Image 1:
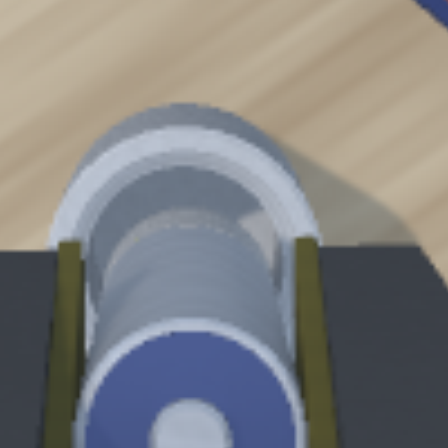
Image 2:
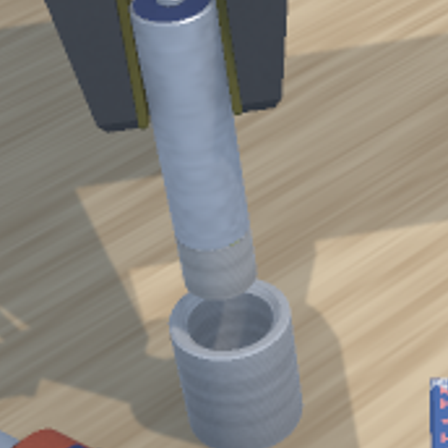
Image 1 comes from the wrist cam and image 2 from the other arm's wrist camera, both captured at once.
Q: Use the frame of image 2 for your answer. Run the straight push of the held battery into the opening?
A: Yes. It's lined up and straight, so slide it straight in.
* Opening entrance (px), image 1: (184, 269)
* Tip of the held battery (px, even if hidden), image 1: (188, 293)
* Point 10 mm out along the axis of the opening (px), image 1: (184, 293)
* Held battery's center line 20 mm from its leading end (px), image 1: (189, 348)
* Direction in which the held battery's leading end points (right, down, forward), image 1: [-0.01, 0.12, 0.99]
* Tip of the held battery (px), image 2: (221, 277)
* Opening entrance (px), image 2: (229, 315)
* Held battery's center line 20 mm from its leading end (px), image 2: (200, 163)
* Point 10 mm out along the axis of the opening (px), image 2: (219, 262)
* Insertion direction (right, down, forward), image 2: [0.08, 0.74, 0.67]
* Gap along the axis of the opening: 6.8 mm
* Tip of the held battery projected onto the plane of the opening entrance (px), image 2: (227, 313)
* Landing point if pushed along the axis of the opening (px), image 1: (188, 277)
